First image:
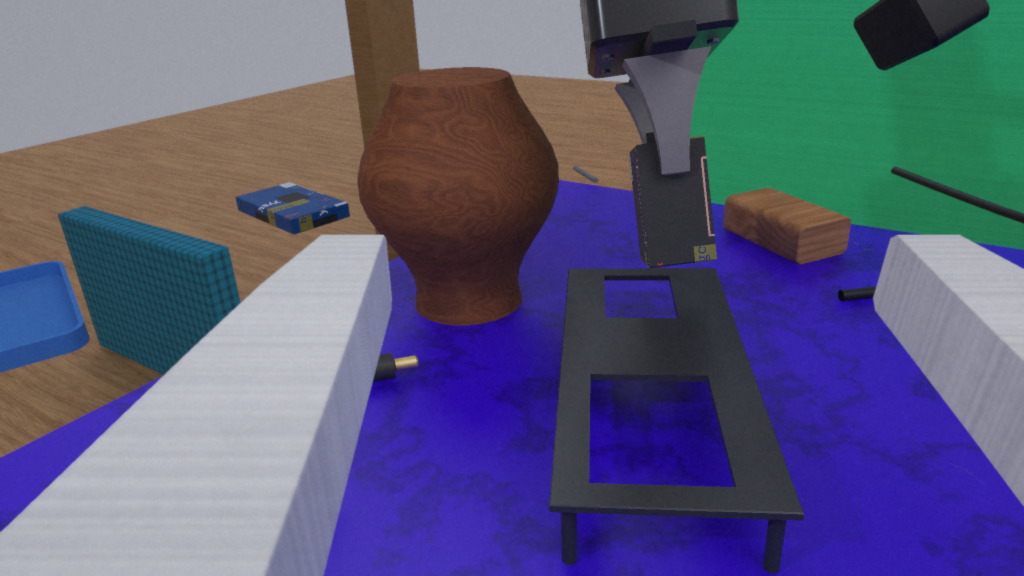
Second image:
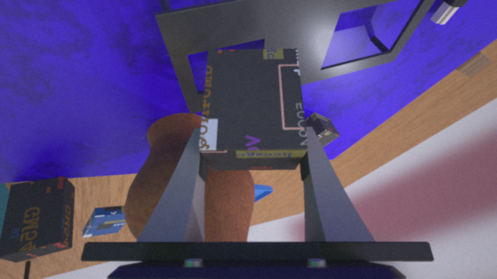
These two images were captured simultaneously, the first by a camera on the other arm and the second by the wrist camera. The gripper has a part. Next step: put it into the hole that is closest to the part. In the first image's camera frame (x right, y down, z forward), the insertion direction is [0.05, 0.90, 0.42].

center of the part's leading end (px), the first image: (676, 260)
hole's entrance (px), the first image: (639, 295)
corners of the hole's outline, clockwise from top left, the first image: (604, 275), (669, 275), (678, 317), (605, 317)
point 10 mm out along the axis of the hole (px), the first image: (639, 275)
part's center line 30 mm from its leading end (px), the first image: (669, 192)
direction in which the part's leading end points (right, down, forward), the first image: [0.13, 0.99, 0.10]
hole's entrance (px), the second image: (229, 68)
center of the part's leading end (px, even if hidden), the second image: (252, 68)
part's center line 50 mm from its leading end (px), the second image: (253, 160)
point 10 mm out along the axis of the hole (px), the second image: (233, 79)
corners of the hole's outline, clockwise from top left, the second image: (187, 55), (264, 38), (262, 78), (198, 94)
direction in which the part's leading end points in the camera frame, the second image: [0.00, -0.91, 0.41]
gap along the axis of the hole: 21 mm
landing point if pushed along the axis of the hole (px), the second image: (240, 44)
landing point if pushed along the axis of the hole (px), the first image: (674, 302)
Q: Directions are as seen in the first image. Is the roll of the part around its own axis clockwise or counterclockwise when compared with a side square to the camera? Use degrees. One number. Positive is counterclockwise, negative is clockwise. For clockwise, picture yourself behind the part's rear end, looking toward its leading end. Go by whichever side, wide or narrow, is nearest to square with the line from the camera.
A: 7
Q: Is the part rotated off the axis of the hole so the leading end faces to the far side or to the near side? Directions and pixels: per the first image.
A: near side
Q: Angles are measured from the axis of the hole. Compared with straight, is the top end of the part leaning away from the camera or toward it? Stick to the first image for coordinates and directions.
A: Away
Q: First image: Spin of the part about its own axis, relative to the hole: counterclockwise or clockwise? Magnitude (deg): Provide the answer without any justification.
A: counterclockwise, 3°
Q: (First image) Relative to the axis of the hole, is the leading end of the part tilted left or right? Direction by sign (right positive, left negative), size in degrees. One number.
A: 8
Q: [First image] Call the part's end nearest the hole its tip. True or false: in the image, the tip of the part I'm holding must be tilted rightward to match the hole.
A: False
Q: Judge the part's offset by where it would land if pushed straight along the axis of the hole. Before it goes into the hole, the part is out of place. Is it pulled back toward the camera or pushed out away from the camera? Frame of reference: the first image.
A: Pulled back
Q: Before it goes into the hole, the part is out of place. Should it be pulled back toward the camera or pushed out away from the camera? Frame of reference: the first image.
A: Pushed out
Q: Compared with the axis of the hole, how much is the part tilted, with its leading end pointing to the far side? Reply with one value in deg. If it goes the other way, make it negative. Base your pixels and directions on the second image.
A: -1
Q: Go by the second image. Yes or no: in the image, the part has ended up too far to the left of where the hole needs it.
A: No
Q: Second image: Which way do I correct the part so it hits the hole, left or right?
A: left
